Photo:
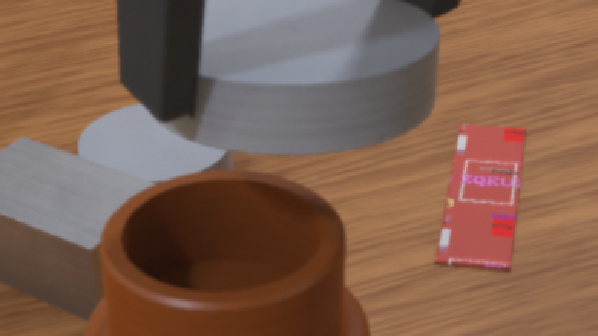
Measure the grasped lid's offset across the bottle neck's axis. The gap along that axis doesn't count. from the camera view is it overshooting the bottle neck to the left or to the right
to the right
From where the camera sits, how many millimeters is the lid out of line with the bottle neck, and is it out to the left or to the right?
12 mm, to the right
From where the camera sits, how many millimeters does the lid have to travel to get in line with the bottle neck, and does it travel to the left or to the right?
12 mm, to the left
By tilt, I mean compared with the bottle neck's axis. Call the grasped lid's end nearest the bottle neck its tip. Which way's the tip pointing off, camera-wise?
Toward the camera.
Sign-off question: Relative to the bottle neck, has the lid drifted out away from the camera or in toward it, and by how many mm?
Out away from the camera, 9 mm
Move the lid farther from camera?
No
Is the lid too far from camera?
Yes
